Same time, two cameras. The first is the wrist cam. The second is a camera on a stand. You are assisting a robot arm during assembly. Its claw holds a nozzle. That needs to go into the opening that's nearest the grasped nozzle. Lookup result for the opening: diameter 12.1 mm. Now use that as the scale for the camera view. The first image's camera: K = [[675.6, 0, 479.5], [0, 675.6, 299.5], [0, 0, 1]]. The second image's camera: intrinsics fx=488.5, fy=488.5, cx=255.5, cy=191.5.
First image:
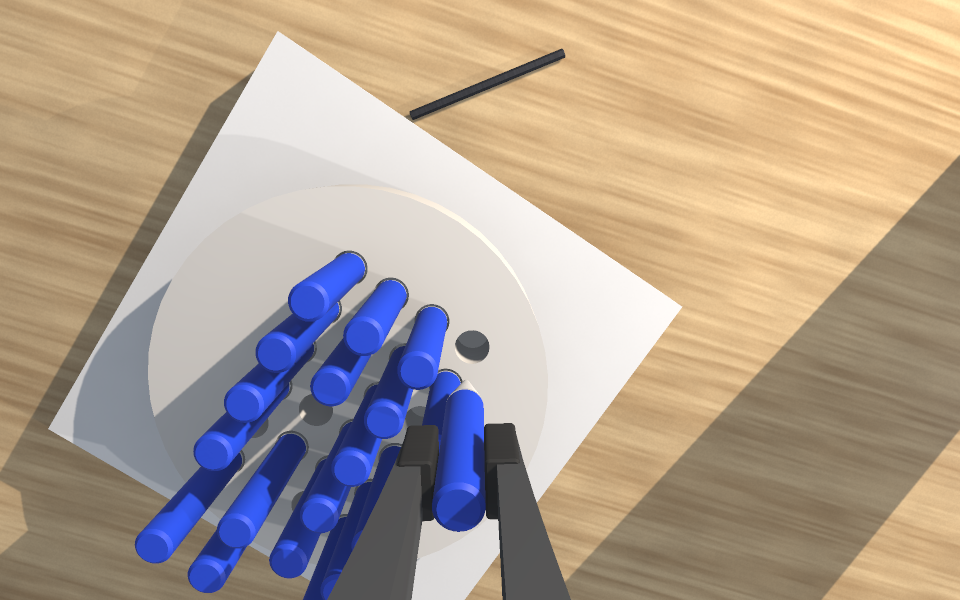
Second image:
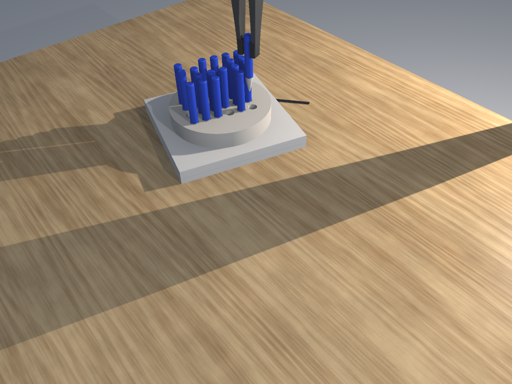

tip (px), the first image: (466,382)
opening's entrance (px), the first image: (472,347)
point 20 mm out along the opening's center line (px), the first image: (471,363)
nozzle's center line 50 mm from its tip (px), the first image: (462,449)
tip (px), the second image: (249,90)
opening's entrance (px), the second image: (252,106)
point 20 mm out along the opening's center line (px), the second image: (252,94)
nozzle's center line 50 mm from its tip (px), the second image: (248,56)
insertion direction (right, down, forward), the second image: [0.02, 0.72, 0.70]
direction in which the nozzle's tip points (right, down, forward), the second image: [0.02, 0.72, 0.69]
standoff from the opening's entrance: 26.8 mm
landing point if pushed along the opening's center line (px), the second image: (250,107)
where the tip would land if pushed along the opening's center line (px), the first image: (467,358)
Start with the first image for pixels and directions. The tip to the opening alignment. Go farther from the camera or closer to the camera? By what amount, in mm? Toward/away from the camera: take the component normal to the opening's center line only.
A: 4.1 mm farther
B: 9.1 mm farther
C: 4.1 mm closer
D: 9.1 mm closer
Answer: C
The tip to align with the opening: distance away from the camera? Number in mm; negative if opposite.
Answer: -4.1
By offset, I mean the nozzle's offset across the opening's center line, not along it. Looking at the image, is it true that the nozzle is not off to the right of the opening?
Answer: Yes
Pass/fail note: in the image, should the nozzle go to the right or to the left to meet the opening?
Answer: To the right
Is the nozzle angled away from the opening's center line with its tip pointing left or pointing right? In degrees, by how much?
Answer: right, 0.1°
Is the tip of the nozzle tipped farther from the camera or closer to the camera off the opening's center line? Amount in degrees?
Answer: farther, 0.1°
